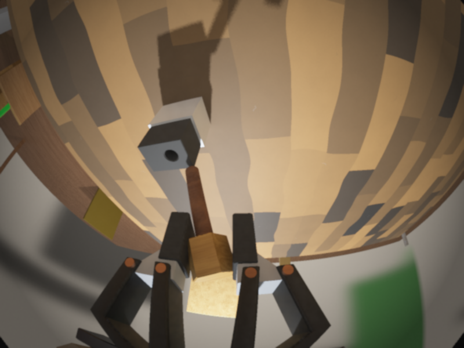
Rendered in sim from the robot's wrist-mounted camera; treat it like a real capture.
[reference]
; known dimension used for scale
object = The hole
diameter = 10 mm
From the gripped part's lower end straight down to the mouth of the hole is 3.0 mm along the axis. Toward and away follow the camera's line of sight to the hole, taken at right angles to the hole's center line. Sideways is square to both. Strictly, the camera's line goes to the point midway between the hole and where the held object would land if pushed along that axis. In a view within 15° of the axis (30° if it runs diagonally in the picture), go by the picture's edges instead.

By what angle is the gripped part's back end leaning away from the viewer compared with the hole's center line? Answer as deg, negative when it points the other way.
-9
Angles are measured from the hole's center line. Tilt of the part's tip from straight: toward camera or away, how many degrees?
Away, 9°
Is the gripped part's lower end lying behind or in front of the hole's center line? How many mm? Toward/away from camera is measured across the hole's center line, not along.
3.8 mm behind
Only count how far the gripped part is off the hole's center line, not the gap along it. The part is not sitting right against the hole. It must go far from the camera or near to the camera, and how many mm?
Near to the camera, by 3.8 mm.
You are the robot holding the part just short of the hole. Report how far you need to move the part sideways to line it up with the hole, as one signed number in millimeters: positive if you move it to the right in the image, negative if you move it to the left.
-17.3 mm
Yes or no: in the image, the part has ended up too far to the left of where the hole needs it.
No
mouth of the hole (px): (171, 155)
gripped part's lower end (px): (192, 170)
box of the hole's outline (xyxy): [164, 150, 178, 161]
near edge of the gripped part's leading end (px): (193, 165)
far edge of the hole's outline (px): (169, 160)
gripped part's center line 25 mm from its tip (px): (197, 200)
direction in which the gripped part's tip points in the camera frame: [-0.27, -0.70, 0.66]
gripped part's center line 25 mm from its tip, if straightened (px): (183, 201)
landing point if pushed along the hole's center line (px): (192, 167)
